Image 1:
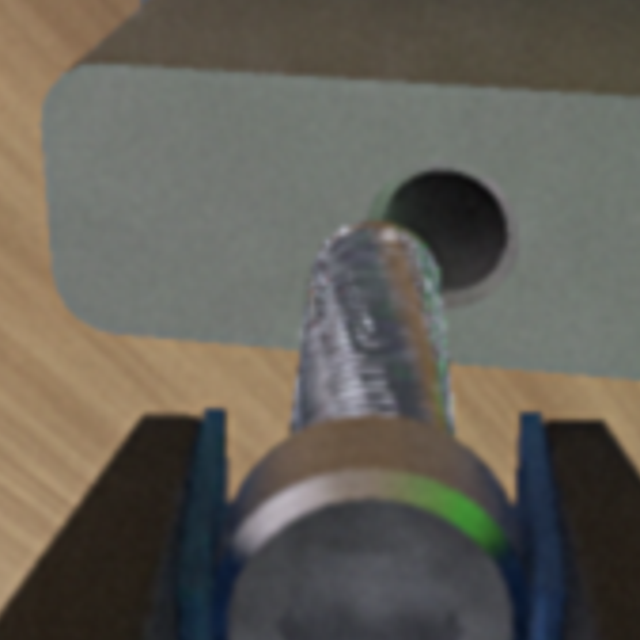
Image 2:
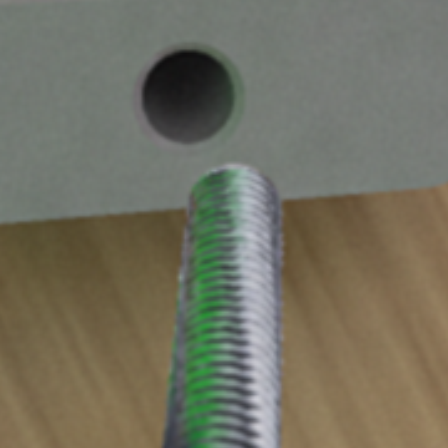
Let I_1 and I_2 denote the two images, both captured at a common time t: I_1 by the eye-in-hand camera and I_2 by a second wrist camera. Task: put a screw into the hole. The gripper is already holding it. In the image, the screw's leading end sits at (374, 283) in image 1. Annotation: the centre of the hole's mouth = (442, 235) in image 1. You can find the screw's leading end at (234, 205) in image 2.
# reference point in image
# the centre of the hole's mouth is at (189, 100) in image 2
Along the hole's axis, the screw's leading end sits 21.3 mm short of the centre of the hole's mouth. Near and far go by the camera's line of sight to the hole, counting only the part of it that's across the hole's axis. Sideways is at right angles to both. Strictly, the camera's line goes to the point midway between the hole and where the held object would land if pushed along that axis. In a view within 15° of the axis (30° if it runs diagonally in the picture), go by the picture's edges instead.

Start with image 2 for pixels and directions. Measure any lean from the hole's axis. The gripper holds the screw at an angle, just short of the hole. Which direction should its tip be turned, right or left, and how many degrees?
Left, 12 degrees

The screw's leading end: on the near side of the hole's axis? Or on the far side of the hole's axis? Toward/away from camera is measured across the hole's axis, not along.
far side

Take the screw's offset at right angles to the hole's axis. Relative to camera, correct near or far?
Near

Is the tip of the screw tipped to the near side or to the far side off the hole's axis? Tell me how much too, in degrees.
near side, 2°

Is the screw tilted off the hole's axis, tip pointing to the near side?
yes

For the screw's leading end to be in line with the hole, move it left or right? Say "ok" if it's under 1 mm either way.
ok

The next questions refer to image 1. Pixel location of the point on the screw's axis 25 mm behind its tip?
(372, 394)

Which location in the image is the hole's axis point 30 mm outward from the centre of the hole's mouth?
(374, 383)

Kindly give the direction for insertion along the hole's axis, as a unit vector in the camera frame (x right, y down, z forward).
[0.21, -0.49, 0.85]

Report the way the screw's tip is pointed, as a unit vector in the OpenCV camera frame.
[0.02, -0.40, 0.92]

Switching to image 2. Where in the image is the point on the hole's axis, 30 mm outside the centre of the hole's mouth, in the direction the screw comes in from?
(229, 202)

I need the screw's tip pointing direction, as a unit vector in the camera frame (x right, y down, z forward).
[0.00, -0.69, 0.72]

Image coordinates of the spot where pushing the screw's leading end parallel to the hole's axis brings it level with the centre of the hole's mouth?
(206, 134)

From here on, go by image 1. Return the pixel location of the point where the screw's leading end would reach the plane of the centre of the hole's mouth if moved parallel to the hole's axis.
(423, 188)
